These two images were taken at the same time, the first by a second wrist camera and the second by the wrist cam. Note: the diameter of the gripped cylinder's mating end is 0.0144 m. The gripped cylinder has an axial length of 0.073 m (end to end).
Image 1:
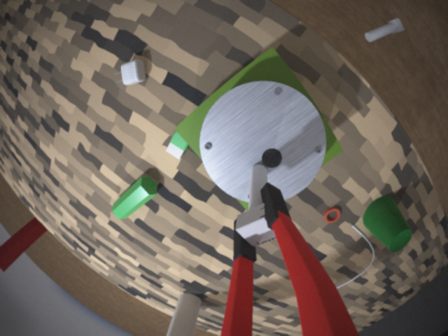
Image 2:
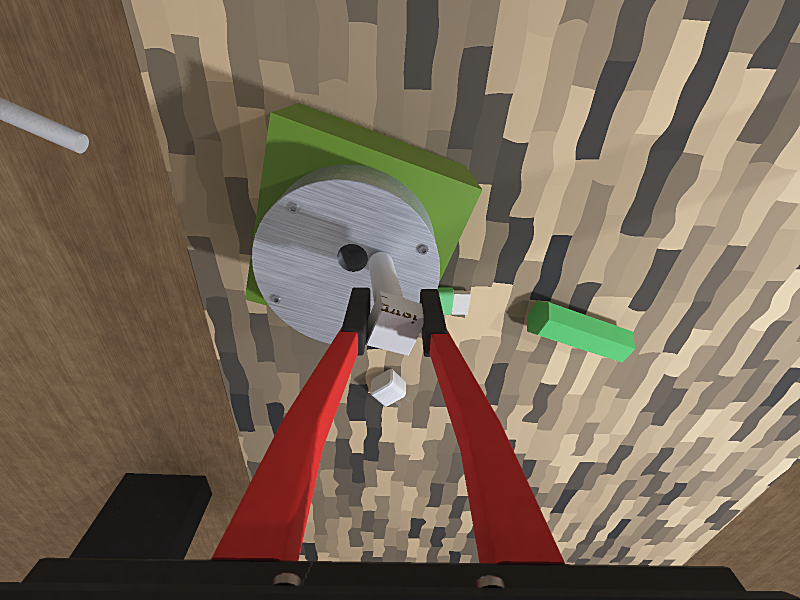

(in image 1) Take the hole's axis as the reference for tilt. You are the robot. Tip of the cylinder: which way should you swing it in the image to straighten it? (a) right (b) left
b
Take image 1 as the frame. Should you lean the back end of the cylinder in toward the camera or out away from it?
toward
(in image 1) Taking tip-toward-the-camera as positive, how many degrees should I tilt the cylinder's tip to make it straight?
-8 degrees
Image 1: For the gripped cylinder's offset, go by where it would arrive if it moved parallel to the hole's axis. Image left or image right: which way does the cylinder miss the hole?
Image left
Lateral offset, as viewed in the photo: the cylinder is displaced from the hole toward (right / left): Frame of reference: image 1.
Left
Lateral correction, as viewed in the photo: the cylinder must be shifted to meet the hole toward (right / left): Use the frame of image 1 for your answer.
Right
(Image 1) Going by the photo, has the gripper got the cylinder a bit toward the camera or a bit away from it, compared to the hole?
A bit away from the camera, 10 mm.
